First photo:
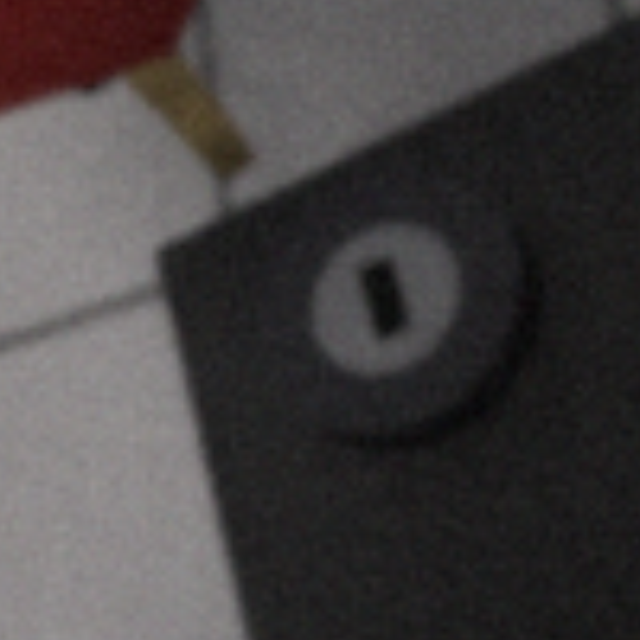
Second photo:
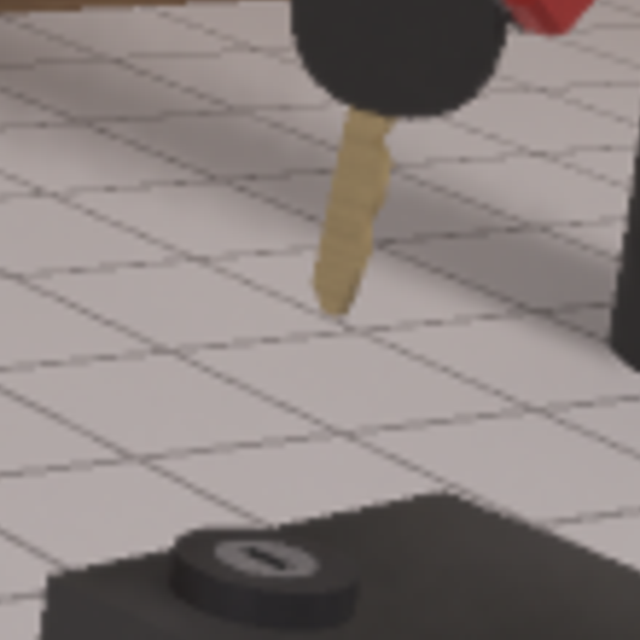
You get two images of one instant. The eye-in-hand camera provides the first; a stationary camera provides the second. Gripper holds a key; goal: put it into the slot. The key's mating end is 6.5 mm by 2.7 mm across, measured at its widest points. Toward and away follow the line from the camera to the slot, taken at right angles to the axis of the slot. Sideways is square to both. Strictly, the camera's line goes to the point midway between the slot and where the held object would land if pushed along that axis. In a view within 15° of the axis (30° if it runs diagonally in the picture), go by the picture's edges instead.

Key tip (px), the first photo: (235, 162)
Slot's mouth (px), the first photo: (384, 298)
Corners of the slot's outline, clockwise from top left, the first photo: (356, 270), (391, 253), (413, 328), (377, 344)
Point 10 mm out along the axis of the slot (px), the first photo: (330, 255)
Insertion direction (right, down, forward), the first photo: [0.58, 0.27, 0.77]
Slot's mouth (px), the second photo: (266, 558)
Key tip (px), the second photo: (334, 314)
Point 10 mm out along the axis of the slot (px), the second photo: (277, 481)
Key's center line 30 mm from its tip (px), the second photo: (385, 74)
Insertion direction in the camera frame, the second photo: [-0.08, 0.98, 0.19]
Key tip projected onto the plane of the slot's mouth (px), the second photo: (301, 563)
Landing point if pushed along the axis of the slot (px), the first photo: (426, 317)
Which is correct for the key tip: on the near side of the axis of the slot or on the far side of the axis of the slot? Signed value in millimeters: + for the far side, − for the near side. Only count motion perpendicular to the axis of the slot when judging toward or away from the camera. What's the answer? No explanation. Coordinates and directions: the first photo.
-4
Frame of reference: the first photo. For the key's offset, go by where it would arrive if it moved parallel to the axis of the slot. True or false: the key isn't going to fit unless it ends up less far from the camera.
False
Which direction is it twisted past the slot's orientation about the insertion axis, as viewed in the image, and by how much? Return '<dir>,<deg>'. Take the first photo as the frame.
counterclockwise,12
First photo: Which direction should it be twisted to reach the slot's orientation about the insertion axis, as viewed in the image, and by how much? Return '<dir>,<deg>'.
clockwise,12
